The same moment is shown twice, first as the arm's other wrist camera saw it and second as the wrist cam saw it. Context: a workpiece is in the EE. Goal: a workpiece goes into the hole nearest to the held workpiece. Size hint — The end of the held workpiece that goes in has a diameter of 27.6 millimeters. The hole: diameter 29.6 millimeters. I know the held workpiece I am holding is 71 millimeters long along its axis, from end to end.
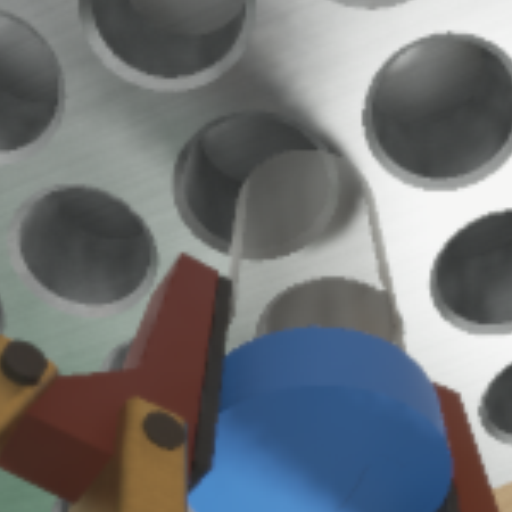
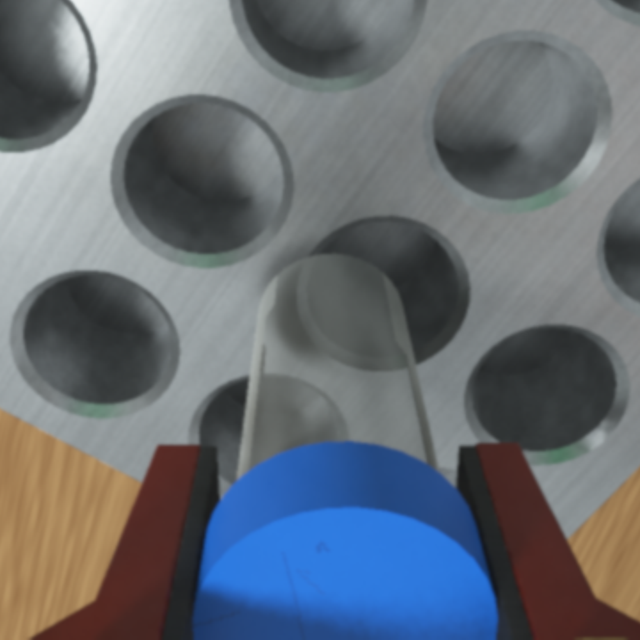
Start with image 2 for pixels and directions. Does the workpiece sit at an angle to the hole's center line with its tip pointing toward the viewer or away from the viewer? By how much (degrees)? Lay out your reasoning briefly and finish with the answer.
If it were straight, the workpiece would be seen about 28° from end-on
It's seen about 28° from end-on
Its rear end leans 28 - 28 = 0°
Answer: 0°
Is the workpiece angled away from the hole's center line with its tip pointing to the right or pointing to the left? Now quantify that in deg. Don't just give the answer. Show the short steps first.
Tip at x=330, y=317
50 mm back along its center line: x=338, y=496
If it were straight, that would be at x=338, y=496
The difference has a component of 0.0 px to the left
At about 7.5 px/mm, that's 0.0 / 7.5 = 0.0 mm
Its rear end leans asin(0.0 / 50) = 0° that way
Answer: 0°
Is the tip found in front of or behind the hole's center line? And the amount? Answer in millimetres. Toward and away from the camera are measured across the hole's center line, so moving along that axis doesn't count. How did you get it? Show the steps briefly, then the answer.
Image 2: tip at x=330, y=317, hole at x=383, y=296
Image 1: tip at x=306, y=211, hole at x=255, y=189
Let g be the gap along the axis, d the offset away from image 2's camera, and s the offset to the right in image 2
s ≈ -10.5 mm
In image 2 it looks 2.2 mm out along the axis: 0.46 g + 0.89 d + 0.06 s = 2.2
In image 1 it looks 3.4 mm out along the axis: 0.45 g - 0.83 d - 0.32 s = 3.4
Solving: g = 3.0 mm, d = 1.6 mm
Answer: Behind, 1.6 mm
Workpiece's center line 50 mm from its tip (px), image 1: x=313, y=374
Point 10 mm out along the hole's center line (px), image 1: x=253, y=213
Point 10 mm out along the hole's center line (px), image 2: x=388, y=321
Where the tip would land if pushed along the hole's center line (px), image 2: x=330, y=309
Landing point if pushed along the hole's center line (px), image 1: x=305, y=203
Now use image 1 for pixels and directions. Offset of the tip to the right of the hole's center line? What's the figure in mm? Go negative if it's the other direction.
10.2
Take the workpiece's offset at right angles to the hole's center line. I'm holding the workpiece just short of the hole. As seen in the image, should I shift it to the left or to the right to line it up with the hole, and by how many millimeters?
To the left, 10.2 mm
